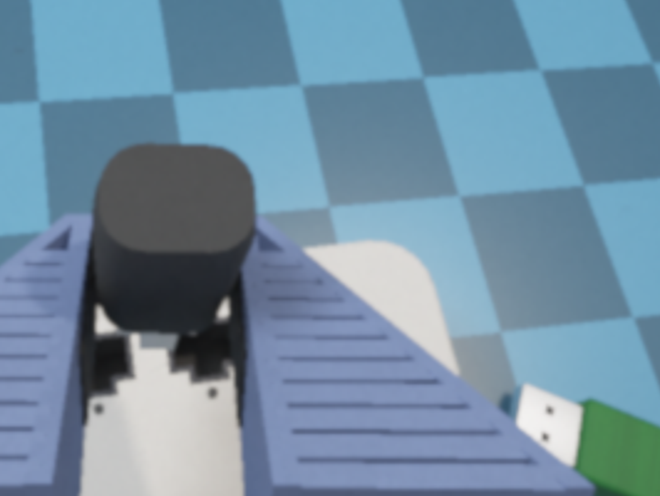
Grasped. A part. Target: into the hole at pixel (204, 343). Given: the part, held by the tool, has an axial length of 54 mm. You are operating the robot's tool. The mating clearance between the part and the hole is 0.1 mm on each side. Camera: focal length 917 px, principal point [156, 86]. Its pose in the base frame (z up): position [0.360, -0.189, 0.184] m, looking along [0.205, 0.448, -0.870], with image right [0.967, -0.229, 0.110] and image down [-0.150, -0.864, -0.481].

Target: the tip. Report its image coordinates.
[156, 312]
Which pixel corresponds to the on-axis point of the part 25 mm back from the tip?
[163, 271]
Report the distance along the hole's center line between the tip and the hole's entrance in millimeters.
Hard to tell from nearly end-on: about 24 to 42 mm. A look from the side would help.
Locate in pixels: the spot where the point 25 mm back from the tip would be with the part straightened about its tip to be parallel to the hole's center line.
[158, 261]
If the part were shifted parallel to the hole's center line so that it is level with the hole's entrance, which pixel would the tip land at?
[154, 352]
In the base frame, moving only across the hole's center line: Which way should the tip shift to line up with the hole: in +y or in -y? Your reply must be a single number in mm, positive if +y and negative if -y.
-0.6
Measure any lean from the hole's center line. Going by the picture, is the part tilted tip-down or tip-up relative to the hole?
tip-up
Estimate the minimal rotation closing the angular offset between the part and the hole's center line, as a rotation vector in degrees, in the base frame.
[-3, -1, 0]
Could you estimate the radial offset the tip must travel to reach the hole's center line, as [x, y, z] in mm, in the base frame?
[8.9, -0.6, 0.9]
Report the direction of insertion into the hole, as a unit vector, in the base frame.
[0.10, -0.01, -0.99]
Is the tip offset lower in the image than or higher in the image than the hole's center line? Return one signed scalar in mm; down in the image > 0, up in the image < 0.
1.4
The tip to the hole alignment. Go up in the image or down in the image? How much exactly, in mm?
1.4 mm up
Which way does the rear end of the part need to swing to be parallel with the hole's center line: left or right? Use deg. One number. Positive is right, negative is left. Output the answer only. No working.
-2
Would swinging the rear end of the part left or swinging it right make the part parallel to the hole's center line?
left
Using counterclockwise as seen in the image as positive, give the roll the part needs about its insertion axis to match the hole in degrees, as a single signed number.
8
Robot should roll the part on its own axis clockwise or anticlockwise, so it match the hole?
anticlockwise
